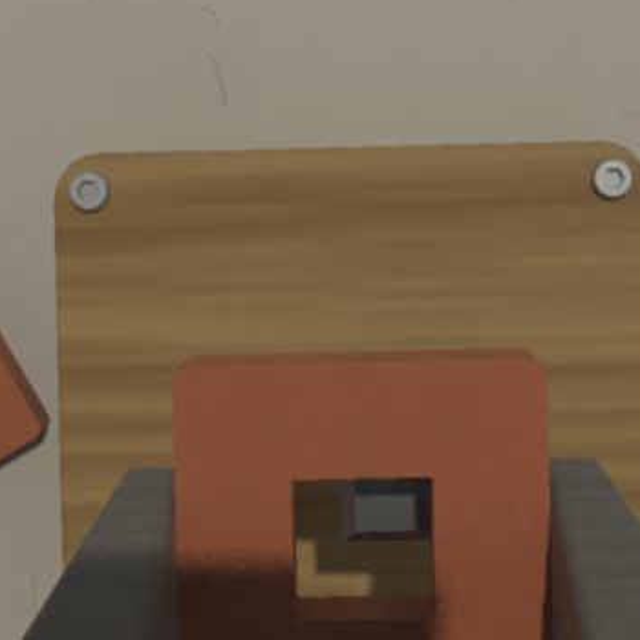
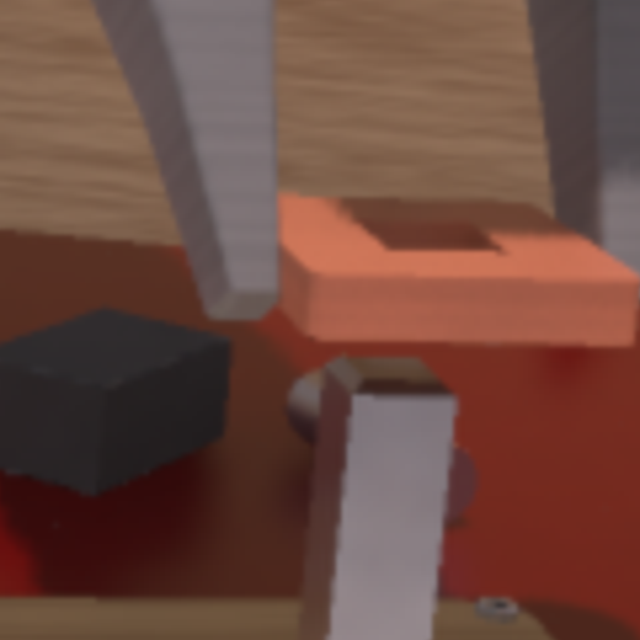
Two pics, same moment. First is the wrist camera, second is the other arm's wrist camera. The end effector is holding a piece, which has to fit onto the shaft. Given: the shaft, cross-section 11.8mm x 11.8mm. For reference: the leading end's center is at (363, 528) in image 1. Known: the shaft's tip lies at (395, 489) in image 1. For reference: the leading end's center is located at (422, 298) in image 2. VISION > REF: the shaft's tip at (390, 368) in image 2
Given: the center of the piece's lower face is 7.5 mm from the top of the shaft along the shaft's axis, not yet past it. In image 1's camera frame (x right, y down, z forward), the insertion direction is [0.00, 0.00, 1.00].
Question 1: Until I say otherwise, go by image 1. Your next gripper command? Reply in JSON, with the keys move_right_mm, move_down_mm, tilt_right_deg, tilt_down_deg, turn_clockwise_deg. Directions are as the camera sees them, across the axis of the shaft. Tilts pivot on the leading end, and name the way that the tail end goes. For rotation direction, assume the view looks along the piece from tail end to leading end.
{"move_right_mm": 3.5, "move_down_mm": -2.1, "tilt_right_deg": 0, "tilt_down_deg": 0, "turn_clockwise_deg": 0}
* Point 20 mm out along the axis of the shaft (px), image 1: (402, 541)
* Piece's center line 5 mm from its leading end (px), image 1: (363, 542)
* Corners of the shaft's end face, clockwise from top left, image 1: (353, 449), (436, 447), (438, 530), (355, 531)
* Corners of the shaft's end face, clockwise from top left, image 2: (340, 355), (416, 357), (441, 380), (363, 379)
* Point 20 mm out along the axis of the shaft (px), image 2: (408, 193)
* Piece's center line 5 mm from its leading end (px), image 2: (427, 255)
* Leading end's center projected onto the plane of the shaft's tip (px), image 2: (416, 363)
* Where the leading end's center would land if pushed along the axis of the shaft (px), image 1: (362, 509)
